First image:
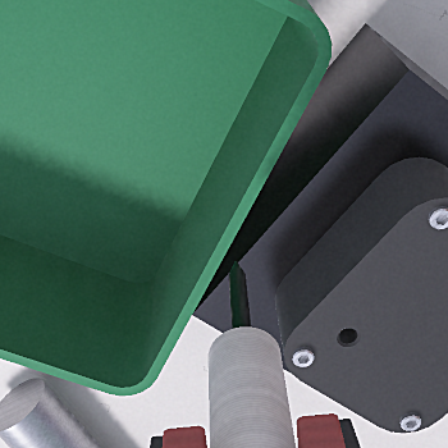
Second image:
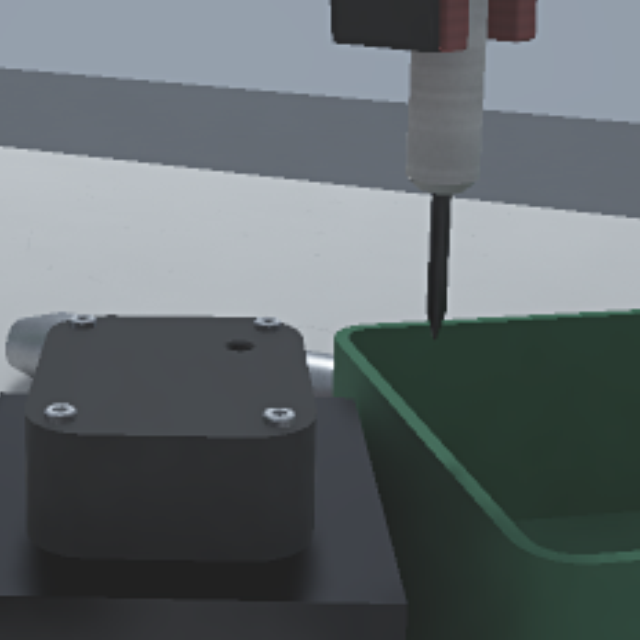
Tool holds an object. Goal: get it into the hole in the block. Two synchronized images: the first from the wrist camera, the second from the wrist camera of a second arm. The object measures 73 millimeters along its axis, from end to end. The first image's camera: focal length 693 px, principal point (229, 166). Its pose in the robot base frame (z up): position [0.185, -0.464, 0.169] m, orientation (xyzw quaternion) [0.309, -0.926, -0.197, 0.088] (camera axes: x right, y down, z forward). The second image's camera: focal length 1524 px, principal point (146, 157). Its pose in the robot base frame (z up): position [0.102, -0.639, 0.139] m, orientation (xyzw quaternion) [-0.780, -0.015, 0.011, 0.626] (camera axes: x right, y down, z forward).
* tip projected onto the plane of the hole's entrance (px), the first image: (235, 255)
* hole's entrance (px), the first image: (348, 337)
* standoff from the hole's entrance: 2 mm
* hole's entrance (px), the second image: (239, 345)
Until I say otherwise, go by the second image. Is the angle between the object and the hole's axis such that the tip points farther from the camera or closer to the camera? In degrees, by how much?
0°
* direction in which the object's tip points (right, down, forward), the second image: [0.00, 0.98, 0.22]
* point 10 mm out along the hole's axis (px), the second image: (240, 285)
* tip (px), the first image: (235, 262)
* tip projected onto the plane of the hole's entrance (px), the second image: (434, 352)
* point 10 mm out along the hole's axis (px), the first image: (359, 371)
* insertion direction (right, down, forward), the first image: [-0.04, -0.42, 0.91]
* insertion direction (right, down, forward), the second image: [0.00, 0.98, 0.22]
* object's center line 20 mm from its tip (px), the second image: (440, 215)
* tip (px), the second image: (434, 339)
